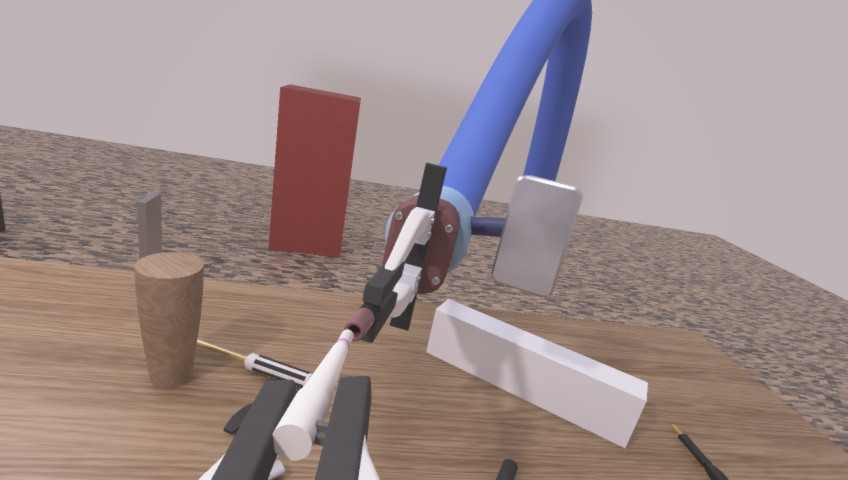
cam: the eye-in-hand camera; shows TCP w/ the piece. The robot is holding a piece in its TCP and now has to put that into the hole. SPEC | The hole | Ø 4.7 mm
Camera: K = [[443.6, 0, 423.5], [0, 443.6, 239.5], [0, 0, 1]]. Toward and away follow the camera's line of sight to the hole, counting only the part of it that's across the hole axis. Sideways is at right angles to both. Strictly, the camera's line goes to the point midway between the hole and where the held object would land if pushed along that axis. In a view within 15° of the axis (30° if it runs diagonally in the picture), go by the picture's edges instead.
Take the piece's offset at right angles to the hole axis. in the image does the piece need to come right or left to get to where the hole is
right
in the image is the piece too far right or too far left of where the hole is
too far left
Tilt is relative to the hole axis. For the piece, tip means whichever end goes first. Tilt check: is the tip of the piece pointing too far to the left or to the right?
left
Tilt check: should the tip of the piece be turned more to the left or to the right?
right
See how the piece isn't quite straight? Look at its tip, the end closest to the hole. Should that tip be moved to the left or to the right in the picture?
Right
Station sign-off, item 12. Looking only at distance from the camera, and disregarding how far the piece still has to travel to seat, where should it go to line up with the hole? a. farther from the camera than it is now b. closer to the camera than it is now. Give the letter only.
a
